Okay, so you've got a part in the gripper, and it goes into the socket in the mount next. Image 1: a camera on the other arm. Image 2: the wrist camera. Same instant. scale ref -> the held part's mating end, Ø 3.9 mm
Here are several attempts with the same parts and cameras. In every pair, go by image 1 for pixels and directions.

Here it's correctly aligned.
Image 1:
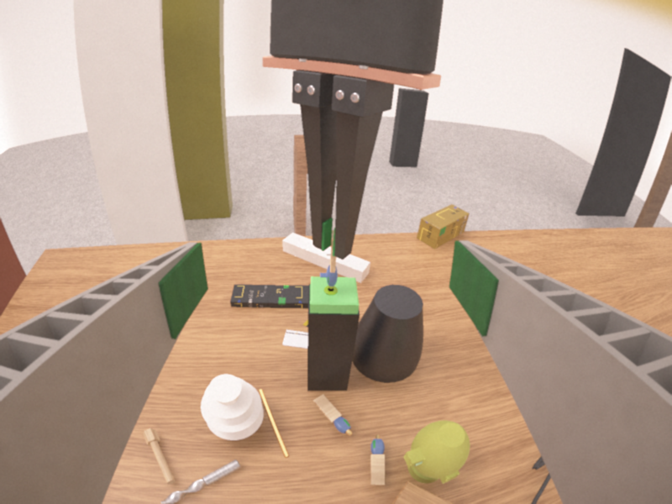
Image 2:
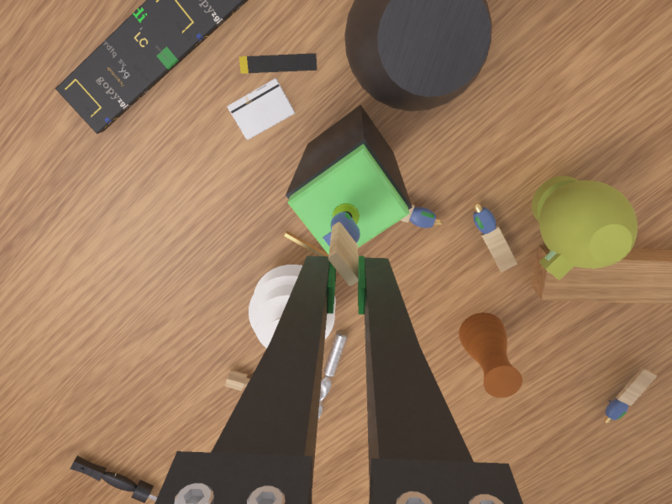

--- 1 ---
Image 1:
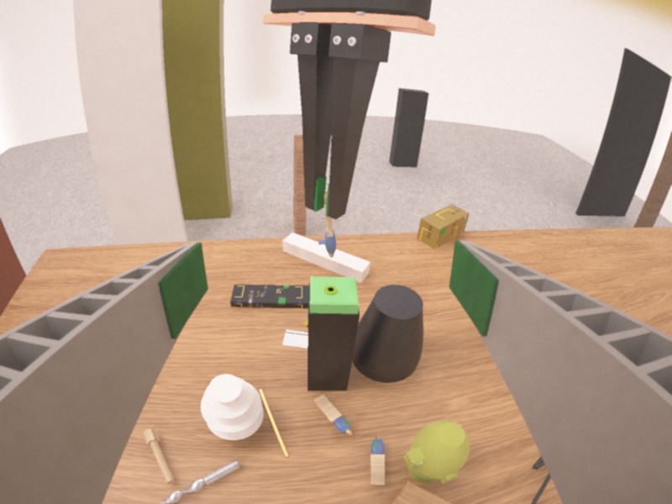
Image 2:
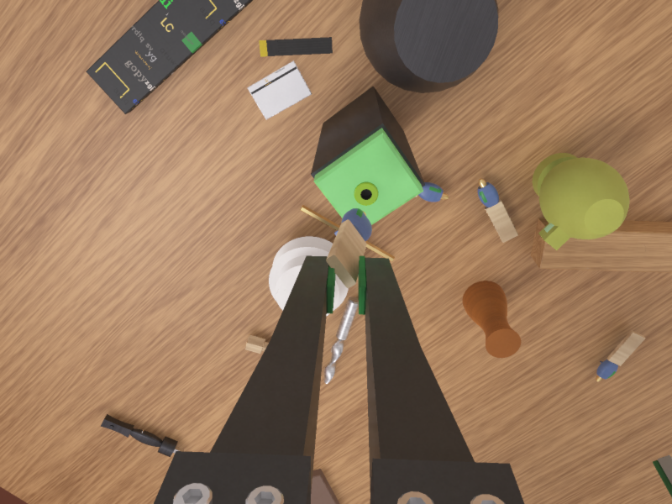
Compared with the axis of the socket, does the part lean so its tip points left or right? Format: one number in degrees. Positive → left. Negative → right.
-7

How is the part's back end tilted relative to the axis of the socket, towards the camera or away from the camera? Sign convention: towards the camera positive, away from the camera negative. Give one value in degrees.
-4

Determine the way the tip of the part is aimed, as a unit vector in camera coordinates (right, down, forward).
[0.06, 0.85, 0.52]

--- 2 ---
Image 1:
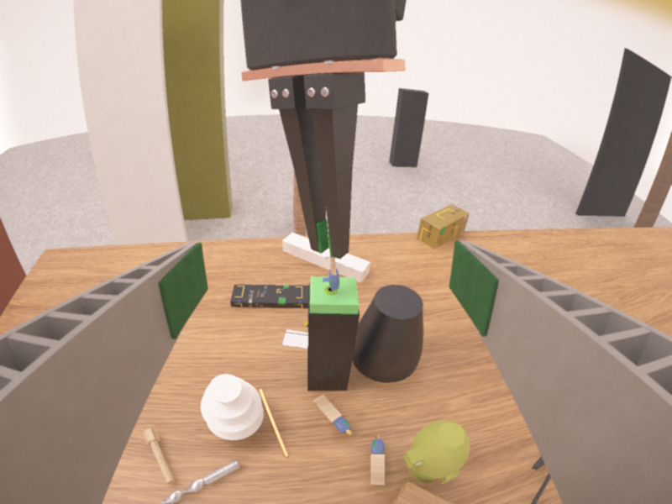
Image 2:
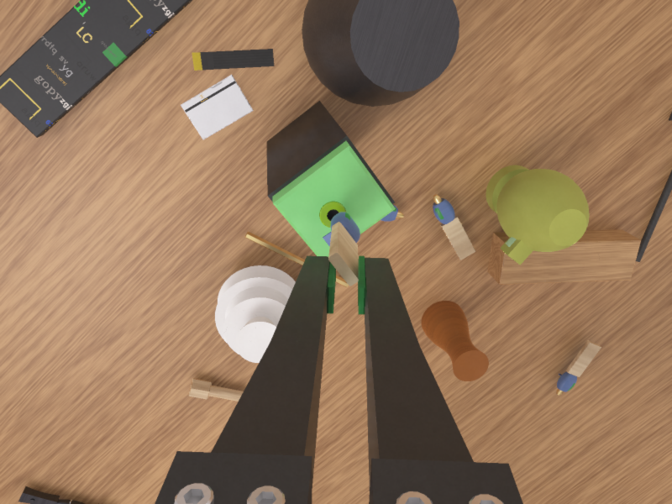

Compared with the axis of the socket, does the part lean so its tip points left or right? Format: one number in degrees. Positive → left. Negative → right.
-7

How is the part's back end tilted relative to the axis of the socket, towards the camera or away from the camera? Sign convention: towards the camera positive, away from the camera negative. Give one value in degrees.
-5

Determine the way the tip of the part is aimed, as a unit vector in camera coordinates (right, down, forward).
[0.06, 0.86, 0.50]

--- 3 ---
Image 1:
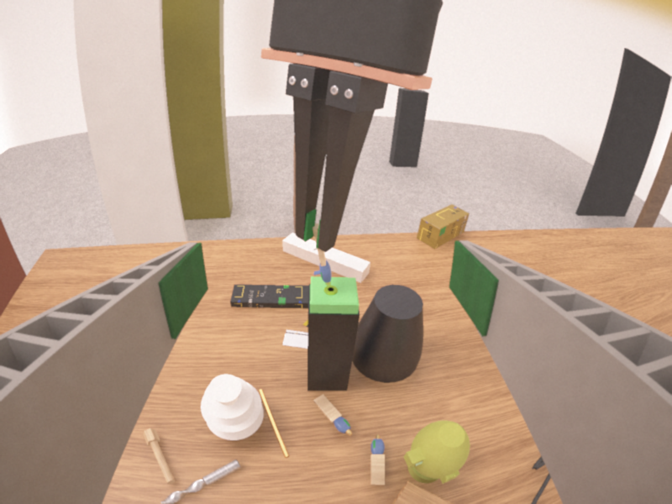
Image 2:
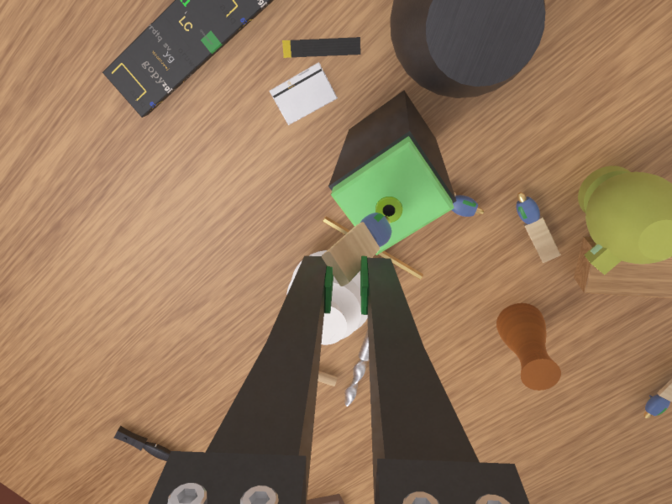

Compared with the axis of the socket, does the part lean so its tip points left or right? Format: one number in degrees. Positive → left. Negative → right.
-14

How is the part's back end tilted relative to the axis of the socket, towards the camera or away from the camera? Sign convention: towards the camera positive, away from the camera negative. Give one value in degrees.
-11

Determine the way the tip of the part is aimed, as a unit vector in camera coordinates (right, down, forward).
[0.18, 0.90, 0.40]

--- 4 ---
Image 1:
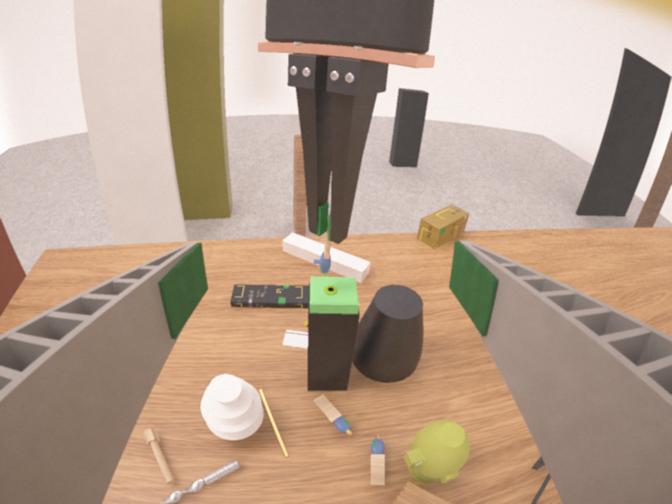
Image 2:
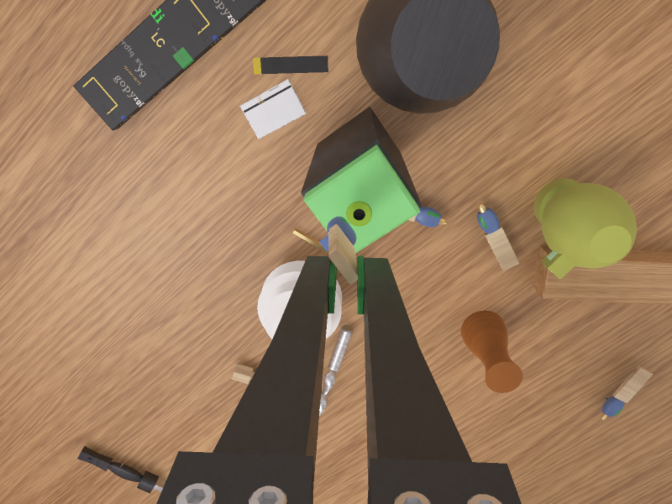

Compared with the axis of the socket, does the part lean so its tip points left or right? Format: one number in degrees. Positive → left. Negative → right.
4

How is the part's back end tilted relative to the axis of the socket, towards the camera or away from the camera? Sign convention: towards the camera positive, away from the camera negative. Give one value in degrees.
-2

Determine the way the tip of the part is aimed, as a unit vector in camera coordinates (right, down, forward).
[-0.13, 0.82, 0.55]

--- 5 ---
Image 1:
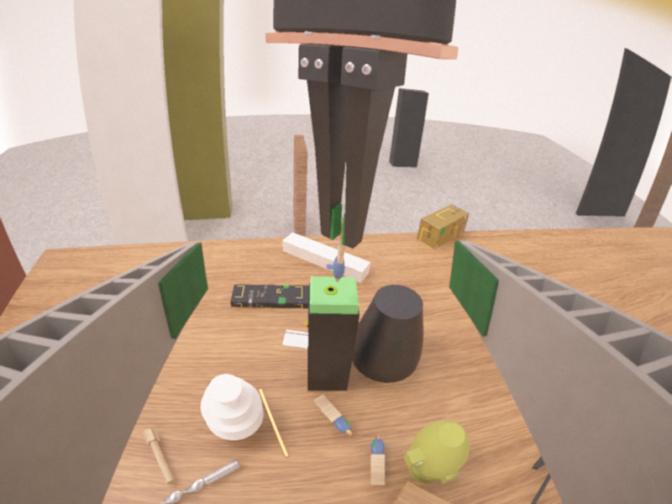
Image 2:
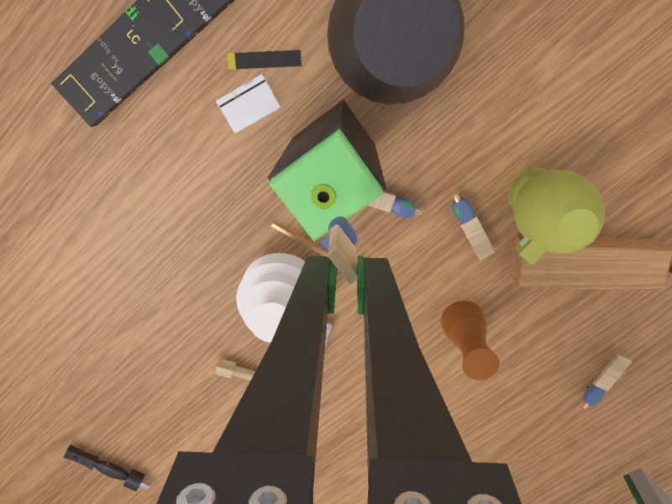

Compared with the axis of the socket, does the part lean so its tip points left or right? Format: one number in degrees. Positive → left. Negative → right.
2

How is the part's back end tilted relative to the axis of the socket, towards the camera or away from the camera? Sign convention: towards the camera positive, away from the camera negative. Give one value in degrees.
-2

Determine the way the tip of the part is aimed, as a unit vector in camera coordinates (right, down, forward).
[-0.10, 0.83, 0.56]
